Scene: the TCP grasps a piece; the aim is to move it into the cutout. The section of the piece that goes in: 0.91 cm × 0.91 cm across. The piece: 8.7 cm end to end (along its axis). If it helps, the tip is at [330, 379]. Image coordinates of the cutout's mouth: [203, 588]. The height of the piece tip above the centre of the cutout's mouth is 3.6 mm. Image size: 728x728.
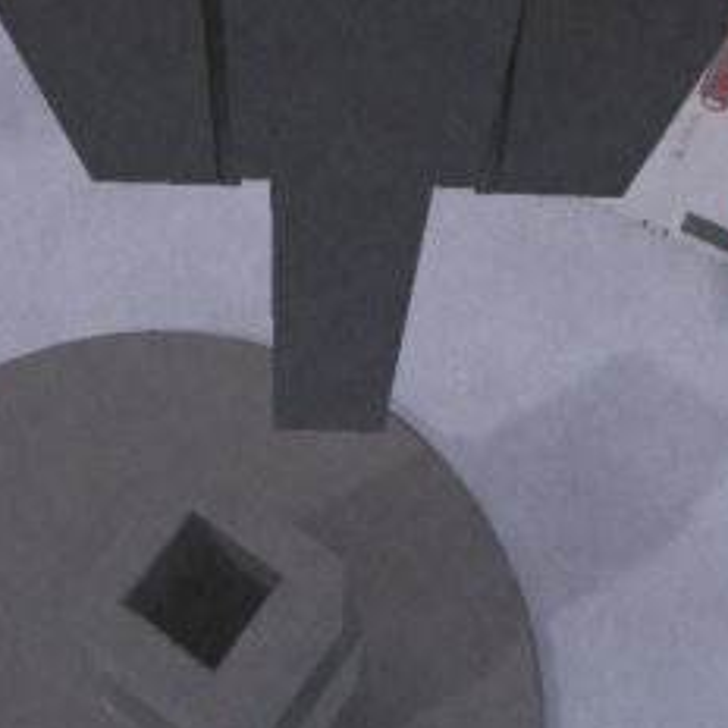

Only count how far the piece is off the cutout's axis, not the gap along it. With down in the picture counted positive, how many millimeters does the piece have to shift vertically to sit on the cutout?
17 mm
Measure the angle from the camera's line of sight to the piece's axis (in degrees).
15.6 degrees
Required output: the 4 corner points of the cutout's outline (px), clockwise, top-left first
[193, 509], [283, 576], [214, 671], [123, 601]
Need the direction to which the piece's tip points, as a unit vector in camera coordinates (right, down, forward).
[-0.04, 0.39, 0.92]
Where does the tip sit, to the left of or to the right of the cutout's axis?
Right
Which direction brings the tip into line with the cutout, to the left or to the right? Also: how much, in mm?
Left, 10 mm
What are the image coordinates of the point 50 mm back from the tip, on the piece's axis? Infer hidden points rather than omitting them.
[350, 152]
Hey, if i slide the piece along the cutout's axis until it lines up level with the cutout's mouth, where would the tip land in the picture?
[330, 391]
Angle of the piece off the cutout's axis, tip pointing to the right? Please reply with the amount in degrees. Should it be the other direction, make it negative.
-1.3
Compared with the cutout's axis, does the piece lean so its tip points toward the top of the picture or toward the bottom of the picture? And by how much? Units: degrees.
Up, 0.8 degrees
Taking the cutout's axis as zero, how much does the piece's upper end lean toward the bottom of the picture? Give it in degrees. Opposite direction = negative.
0.8
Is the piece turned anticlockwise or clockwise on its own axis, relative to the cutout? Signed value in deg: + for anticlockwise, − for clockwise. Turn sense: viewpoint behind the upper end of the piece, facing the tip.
34.2
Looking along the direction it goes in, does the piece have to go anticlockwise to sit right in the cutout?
No
